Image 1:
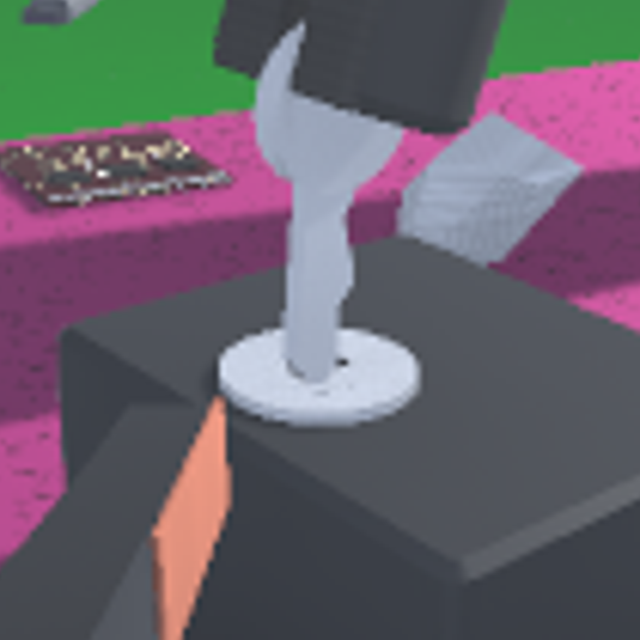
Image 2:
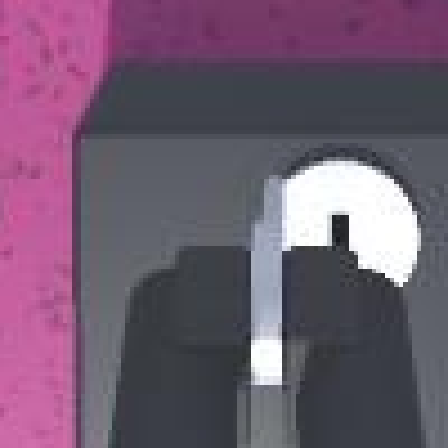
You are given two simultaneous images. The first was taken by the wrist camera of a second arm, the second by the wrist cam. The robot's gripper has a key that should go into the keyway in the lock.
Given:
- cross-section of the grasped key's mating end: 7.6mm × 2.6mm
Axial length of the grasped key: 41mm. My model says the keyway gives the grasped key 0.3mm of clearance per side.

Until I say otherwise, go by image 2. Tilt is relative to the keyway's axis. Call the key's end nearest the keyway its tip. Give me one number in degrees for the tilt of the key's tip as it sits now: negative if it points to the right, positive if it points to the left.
-2°

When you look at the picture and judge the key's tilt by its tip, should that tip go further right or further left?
The tip should go further left.

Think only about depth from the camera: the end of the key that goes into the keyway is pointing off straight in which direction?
Toward the camera

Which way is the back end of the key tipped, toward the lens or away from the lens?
Away from the lens

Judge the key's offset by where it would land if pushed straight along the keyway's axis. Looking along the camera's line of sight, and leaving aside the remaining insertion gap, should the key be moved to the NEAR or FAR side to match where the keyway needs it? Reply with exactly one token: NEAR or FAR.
FAR

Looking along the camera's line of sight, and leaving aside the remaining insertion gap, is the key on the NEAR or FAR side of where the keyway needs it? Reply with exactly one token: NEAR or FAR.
NEAR
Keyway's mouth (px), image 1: [319, 367]
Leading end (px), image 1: [313, 378]
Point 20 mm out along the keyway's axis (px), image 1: [322, 211]
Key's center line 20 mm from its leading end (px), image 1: [327, 210]
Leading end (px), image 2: [275, 194]
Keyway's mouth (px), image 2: [340, 239]
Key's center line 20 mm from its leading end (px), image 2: [271, 257]
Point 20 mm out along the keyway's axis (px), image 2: [348, 300]
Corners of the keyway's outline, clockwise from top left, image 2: [329, 213], [350, 213], [350, 264], [329, 264]
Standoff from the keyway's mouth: 0.49 cm
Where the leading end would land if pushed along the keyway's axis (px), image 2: [275, 181]
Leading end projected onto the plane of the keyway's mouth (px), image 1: [313, 417]

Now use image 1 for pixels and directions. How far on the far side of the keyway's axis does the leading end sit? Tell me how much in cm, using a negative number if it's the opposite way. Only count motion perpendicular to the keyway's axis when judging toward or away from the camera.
-1.34

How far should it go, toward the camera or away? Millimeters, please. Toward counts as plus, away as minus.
-13.4 mm
